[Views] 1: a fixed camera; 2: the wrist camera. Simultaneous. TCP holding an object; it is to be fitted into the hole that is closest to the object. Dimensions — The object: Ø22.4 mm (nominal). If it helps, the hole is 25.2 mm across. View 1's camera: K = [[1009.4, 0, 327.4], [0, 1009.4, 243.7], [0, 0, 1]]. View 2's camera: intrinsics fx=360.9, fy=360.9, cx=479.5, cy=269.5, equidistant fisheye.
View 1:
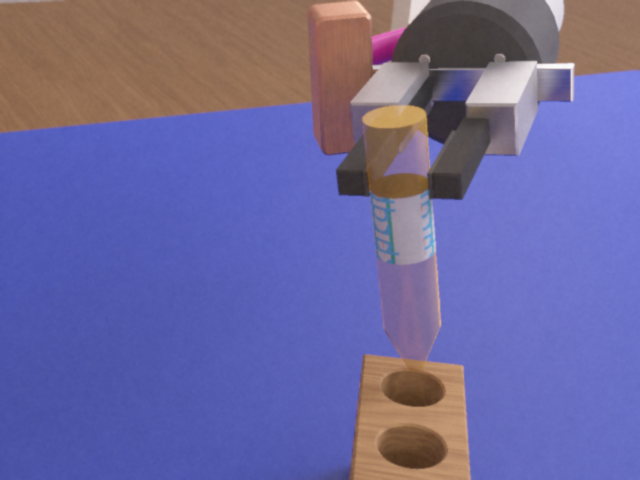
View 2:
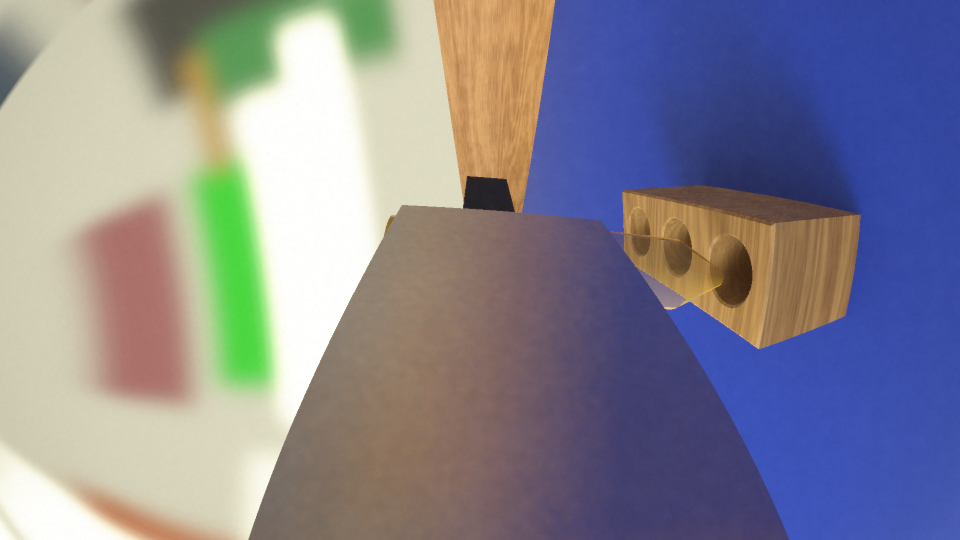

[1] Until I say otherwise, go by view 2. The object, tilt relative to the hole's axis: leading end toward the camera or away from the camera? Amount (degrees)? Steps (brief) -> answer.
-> If it were straight, the object would be seen about 52° from end-on
It's seen about 50° from end-on
Its back end leans 52 - 50 = 2° toward the camera, so its leading end points away from the camera
Answer: 2 degrees away
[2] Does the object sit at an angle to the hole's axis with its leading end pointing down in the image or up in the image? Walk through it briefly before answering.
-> Leading end at [718, 277]
30 mm back along its center line: [646, 272]
If it were straight, that would be at [645, 290]
The difference has a component of 17.9 px up in the image
At about 3.23 px/mm, that's 17.9 / 3.23 = 5.5 mm
Its back end leans asin(5.5 / 30) = 11° that way, so its leading end points down in the image
Answer: down
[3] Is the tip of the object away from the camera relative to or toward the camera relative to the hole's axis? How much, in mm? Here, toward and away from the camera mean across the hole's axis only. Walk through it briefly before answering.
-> View 2: leading end at [718, 277], hole at [728, 270]
View 1: leading end at [415, 368], hole at [412, 386]
Let g be the gap along the axis, d the offset away from view 2's camera, and s the offset downward in view 2
s ≈ 1.8 mm
In view 2 it looks 3.8 mm out along the axis: 0.77 g + 0.64 d - 0.01 s = 3.8
In view 1 it looks 7.6 mm out along the axis: 0.83 g - 0.5 d + 0.25 s = 7.6
Solving: g = 7.1 mm, d = -2.6 mm
Answer: 2.6 mm toward
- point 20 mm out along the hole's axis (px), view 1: [418, 344]
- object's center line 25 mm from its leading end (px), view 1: [411, 314]
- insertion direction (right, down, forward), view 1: [-0.08, 0.89, 0.45]
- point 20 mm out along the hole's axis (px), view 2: [684, 278]
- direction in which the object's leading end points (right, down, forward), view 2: [1.00, 0.07, 0.04]
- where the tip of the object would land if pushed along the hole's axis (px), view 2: [733, 274]
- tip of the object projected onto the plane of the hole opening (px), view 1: [413, 382]
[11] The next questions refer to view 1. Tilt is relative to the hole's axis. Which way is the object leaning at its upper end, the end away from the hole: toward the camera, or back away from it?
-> Toward the camera
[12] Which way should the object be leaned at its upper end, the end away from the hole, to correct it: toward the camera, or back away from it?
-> Back away from it
